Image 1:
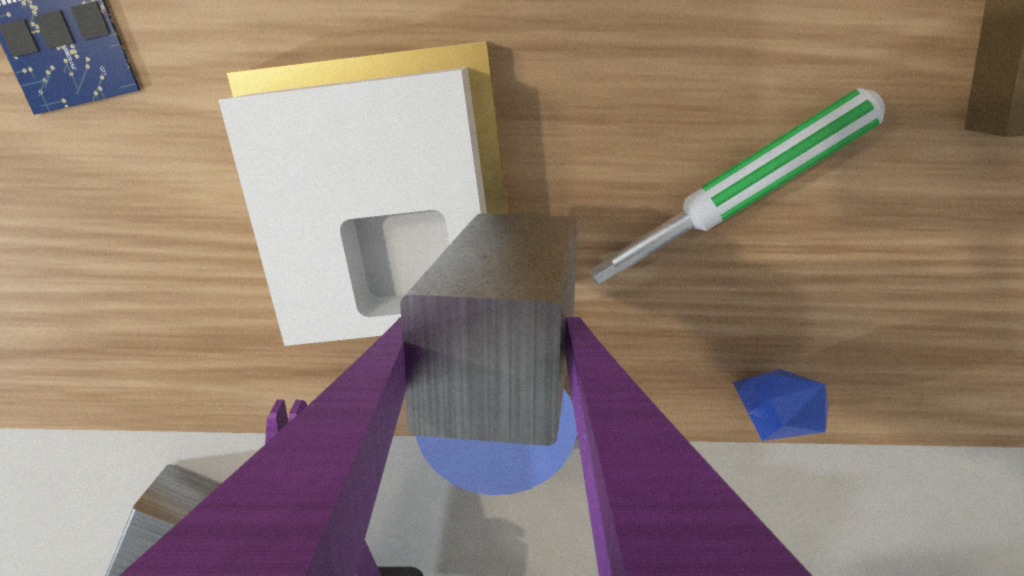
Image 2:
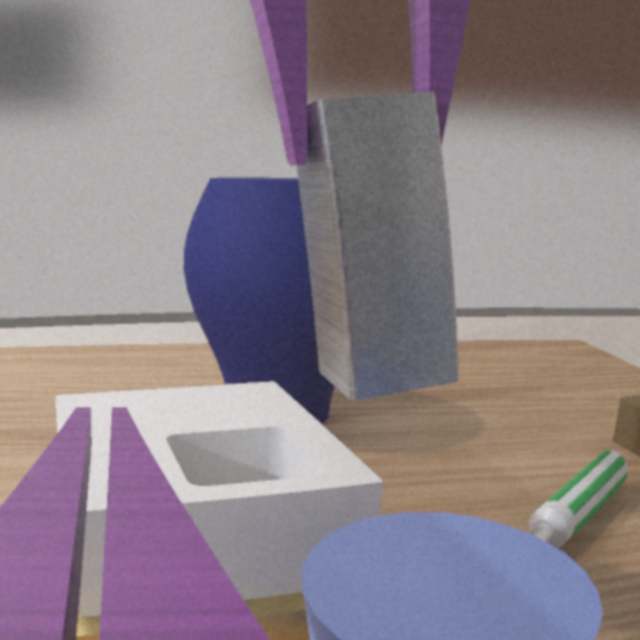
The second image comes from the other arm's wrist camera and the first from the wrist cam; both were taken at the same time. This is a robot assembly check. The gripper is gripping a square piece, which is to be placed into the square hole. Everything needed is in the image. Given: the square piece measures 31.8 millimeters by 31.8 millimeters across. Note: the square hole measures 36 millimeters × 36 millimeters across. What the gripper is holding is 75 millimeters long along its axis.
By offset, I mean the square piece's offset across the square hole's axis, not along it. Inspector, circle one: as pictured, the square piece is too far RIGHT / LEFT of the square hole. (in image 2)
Right
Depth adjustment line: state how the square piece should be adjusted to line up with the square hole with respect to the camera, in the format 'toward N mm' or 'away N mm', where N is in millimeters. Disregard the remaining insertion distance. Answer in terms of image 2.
toward 18.5 mm
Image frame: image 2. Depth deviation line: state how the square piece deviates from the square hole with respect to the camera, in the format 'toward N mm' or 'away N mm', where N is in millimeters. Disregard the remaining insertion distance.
away 18.5 mm
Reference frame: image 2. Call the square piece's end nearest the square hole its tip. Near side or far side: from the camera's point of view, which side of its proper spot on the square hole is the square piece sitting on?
Far side
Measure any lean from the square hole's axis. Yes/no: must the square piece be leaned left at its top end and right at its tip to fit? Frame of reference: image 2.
no
